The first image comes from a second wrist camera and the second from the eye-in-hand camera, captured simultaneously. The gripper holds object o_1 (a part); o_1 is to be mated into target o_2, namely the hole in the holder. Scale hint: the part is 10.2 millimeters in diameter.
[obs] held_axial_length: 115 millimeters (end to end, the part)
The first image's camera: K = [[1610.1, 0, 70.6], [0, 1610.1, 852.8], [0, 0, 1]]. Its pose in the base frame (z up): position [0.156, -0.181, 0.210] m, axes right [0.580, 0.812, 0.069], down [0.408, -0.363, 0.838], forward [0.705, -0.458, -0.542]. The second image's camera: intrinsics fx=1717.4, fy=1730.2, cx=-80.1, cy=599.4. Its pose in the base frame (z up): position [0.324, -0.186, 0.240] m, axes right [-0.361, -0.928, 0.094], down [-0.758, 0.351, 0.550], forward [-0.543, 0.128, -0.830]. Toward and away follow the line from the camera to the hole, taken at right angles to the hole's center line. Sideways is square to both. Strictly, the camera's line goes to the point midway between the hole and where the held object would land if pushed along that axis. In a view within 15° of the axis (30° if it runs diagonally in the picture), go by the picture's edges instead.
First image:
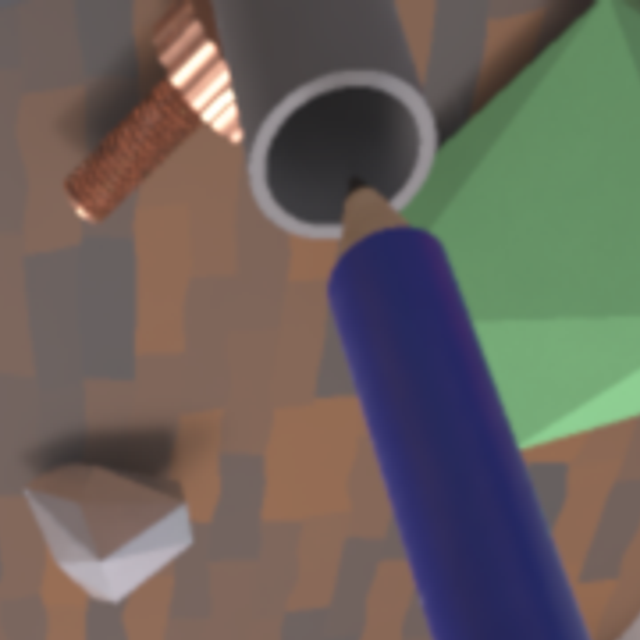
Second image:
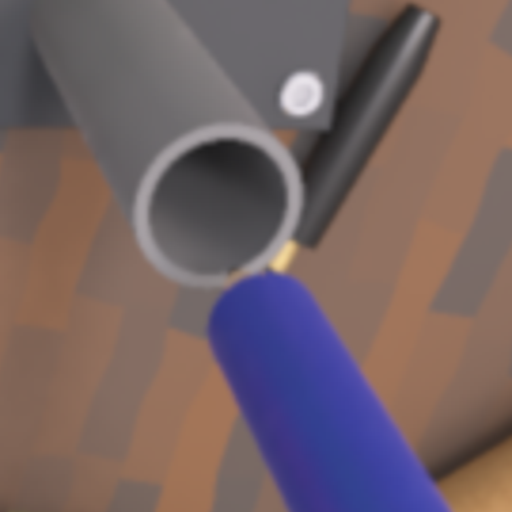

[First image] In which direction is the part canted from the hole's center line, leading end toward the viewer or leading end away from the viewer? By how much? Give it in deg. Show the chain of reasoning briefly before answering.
If it were straight, the part would be seen about 37° from end-on
It's seen about 39° from end-on
Its tail end leans 39 - 37 = 2° away from the viewer, so its leading end points toward the viewer
Final answer: toward, 2°
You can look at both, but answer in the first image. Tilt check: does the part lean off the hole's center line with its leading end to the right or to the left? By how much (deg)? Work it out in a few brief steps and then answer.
Leading end at (354, 180)
30 mm back along its center line: (436, 422)
If it were straight, that would be at (418, 418)
The difference has a component of 16.2 px to the right
At about 13.46 px/mm, that's 16.2 / 13.46 = 1.2 mm
Its tail end leans asin(1.2 / 30) = 2° that way, so its leading end points to the left
Final answer: left, 2°
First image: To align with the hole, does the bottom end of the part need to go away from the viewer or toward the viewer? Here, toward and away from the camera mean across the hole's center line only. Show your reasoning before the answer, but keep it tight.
The first image: leading end at (354, 180), hole at (342, 158)
The second image: leading end at (233, 272), hole at (218, 208)
Let g be the gap along the axis, d the offset away from the first image's camera, and s the offset to the right in the first image
s ≈ 0.5 mm
In the first image it looks 2.0 mm out along the axis: 0.59 g + 0.81 d = 2.0
In the second image it looks 6.0 mm out along the axis: 0.43 g - 0.79 d - 0.44 s = 6.0
Solving: g = 8.1 mm, d = -3.5 mm
Final answer: away
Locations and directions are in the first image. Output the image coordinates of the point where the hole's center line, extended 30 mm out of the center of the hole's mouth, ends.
(401, 380)
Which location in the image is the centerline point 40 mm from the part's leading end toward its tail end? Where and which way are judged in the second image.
(338, 461)
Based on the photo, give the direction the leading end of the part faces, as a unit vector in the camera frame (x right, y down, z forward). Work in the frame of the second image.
[-0.05, -0.53, 0.85]
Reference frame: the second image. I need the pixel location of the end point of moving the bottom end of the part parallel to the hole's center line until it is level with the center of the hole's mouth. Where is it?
(213, 241)
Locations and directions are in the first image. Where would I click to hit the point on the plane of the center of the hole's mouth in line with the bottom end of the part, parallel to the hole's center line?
(339, 124)
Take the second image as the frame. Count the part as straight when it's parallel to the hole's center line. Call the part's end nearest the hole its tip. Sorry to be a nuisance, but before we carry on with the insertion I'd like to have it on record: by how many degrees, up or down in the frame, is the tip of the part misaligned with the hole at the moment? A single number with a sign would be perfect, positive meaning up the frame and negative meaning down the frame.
-2°
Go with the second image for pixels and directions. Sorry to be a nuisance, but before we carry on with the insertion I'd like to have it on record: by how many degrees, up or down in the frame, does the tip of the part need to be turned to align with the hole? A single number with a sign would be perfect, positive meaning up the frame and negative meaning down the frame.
+2°
